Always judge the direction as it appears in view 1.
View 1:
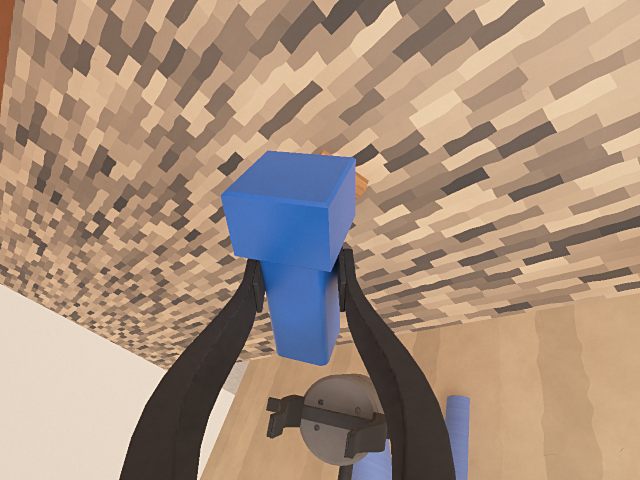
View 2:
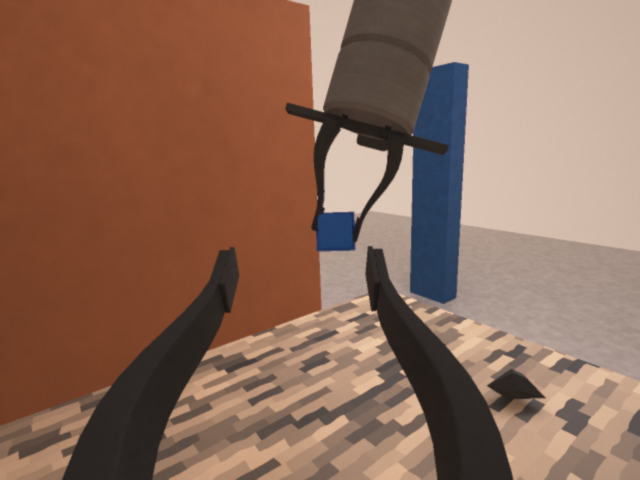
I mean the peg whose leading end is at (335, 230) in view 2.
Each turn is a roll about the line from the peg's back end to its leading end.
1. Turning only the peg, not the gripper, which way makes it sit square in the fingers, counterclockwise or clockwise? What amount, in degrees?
counterclockwise, 18°
